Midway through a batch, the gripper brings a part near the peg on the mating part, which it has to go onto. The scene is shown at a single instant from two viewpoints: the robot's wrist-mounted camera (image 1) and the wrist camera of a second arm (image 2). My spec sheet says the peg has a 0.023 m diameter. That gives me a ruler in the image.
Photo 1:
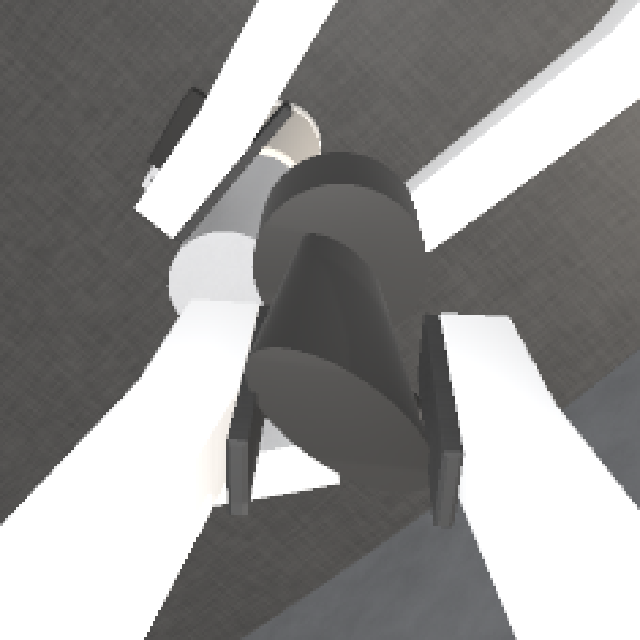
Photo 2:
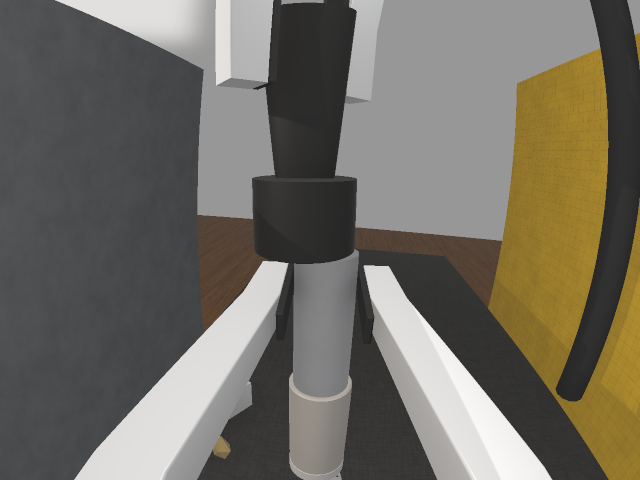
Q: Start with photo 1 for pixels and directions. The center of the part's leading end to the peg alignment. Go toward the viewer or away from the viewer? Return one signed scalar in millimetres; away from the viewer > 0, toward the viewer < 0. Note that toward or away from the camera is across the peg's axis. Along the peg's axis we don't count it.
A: 20.0
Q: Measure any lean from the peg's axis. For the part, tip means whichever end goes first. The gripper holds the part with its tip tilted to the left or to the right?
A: The tip is tilted to the left.
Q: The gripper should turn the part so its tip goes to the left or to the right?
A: So the tip goes to the right.
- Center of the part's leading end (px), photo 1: (339, 226)
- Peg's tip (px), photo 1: (226, 287)
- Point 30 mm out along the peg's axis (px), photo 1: (201, 359)
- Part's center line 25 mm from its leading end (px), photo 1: (340, 281)
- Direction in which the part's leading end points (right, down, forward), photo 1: [0.02, -0.36, 0.93]
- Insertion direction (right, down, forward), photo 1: [0.04, -0.36, 0.93]
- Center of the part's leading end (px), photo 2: (304, 248)
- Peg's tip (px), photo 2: (326, 251)
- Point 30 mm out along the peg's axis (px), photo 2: (330, 166)
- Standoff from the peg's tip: 7.9 mm
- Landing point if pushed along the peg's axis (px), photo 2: (303, 275)
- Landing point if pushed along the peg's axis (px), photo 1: (340, 212)
